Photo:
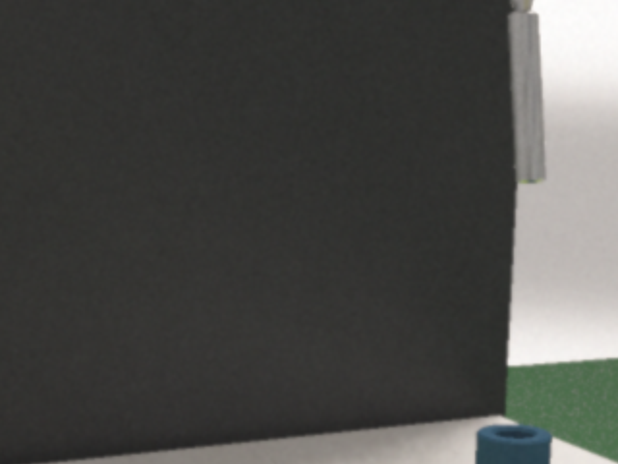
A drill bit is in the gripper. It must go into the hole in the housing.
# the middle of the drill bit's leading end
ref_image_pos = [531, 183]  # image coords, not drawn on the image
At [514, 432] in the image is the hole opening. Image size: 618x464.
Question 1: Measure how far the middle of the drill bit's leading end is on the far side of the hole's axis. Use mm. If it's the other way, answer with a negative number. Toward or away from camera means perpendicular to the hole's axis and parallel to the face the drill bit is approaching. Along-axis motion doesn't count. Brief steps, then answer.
Lower end at [531, 183], hole at [514, 432]
Gap along the axis ≈ 41.0 mm
Pushed straight in, it lands at [517, 433]
Its miss has a component of 0.9 px nearer to the camera
Scale that way ≈ 1.46 px/mm
Offset = 0.9 / 1.46 = 0.6 mm
Answer: -0.6

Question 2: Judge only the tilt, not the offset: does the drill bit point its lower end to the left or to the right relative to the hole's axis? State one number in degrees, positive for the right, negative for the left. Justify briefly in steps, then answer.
Lower end at [531, 183]
20 mm back along its center line: [525, 51]
If it were straight, that would be at [538, 50]
The difference has a component of 13.4 px to the left
At about 6.46 px/mm, that's 13.4 / 6.46 = 2.1 mm
Its top leans asin(2.1 / 20) = 6° that way, so its lower end points to the right
Answer: 6

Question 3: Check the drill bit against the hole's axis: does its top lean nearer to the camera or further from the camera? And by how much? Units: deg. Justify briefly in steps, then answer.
If it were straight, the drill bit would be seen about 88° from end-on
It's seen about 91° from end-on
Its top leans 91 - 88 = 3° further from the camera, so its lower end points nearer to the camera
Answer: Further, 3°
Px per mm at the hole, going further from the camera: 1.5
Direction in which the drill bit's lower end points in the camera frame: [0.06, 0.98, 0.19]
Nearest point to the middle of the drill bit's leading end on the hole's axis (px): [527, 182]
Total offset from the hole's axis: 0.8 mm
